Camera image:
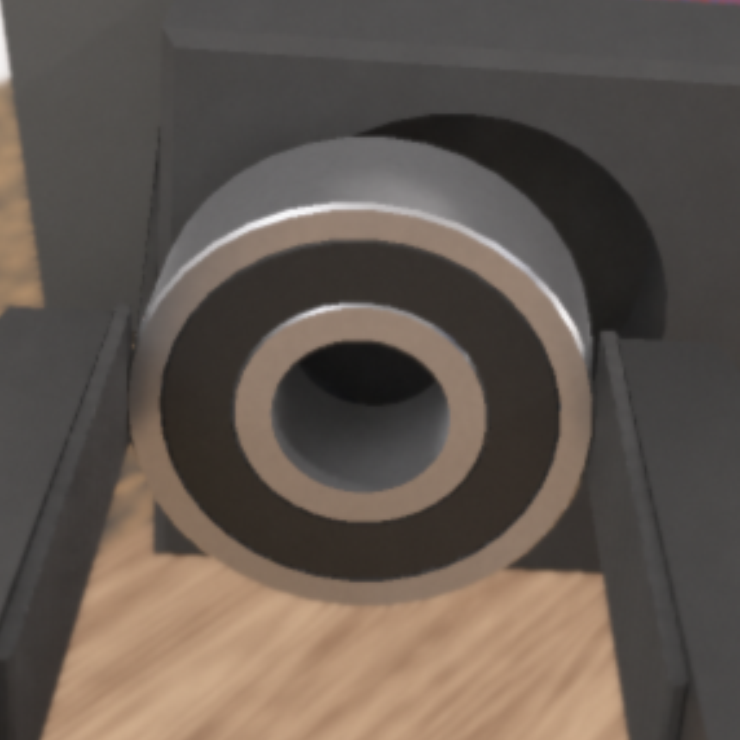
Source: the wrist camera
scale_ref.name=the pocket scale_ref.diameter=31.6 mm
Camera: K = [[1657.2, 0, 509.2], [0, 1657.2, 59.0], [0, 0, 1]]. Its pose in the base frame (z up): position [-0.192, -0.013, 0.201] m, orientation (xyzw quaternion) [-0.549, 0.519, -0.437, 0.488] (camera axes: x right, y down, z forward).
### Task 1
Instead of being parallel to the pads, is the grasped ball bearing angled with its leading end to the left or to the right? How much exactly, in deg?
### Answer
right, 2°

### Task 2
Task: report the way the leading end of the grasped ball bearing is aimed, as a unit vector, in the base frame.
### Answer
[0.97, 0.07, 0.23]

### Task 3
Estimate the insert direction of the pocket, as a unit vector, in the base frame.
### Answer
[0.97, 0.12, 0.21]

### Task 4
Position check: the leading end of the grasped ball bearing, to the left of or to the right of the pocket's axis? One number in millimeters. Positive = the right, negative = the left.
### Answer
-5.8

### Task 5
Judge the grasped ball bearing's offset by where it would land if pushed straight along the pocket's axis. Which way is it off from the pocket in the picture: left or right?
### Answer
Left

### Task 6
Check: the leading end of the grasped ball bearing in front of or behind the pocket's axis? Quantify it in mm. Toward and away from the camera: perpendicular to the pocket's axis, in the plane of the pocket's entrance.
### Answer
behind, 0.8 mm

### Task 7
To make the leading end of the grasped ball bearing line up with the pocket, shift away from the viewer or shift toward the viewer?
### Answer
toward

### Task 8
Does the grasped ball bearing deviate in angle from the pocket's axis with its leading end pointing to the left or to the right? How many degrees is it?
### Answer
right, 3°

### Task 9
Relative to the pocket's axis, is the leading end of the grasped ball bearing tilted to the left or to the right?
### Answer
right

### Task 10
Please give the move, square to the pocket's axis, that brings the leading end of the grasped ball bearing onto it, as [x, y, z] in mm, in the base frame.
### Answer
[0.6, -5.8, 0.5]

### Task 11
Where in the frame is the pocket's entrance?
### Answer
[453, 313]

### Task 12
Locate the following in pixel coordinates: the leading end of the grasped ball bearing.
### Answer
[372, 335]

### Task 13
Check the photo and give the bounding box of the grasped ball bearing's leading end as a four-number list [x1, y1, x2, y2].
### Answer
[156, 137, 588, 515]

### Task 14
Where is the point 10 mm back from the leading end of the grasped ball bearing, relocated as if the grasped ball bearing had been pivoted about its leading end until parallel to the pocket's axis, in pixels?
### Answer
[367, 410]

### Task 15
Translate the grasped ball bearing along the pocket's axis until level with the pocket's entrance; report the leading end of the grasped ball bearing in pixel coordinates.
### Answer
[373, 321]
